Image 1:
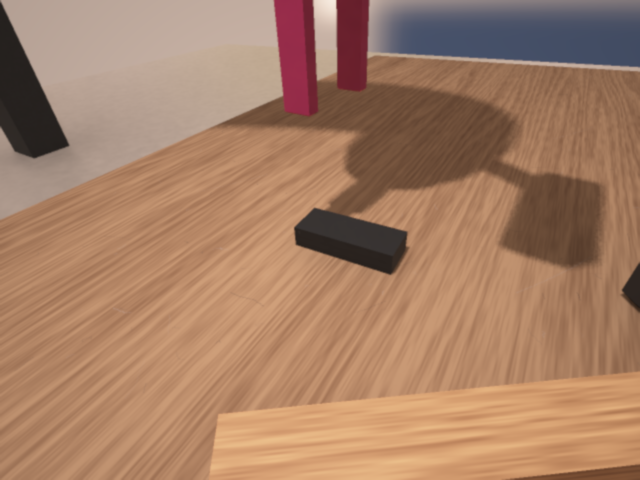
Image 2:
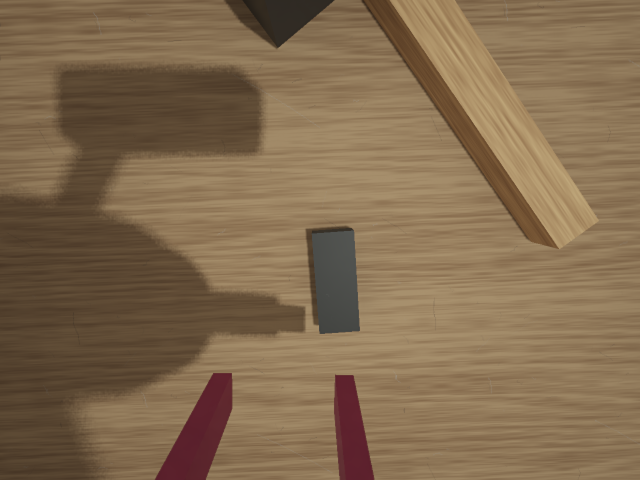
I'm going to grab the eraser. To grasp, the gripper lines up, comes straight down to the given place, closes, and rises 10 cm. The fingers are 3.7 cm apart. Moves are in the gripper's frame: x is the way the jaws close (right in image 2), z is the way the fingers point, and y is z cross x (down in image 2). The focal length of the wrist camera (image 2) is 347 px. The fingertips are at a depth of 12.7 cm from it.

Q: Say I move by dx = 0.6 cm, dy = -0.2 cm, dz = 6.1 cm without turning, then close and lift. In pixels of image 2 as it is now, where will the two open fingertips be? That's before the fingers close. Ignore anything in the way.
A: [270, 320] and [339, 322]

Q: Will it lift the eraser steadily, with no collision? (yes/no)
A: no

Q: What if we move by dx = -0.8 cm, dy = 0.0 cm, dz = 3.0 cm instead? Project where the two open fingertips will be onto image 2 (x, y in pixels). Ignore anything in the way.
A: [230, 350] and [312, 351]

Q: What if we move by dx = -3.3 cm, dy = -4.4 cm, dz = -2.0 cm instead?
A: [100, 285] and [229, 288]

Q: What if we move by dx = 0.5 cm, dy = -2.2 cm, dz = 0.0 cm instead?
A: [245, 333] and [349, 335]

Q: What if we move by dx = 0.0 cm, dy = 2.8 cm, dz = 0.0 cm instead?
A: [233, 458] and [332, 459]

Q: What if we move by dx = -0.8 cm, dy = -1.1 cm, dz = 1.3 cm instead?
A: [220, 345] and [313, 347]

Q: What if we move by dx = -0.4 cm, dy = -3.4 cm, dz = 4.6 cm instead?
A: [245, 269] and [322, 270]

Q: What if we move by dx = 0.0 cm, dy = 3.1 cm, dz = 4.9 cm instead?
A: [255, 389] and [327, 391]
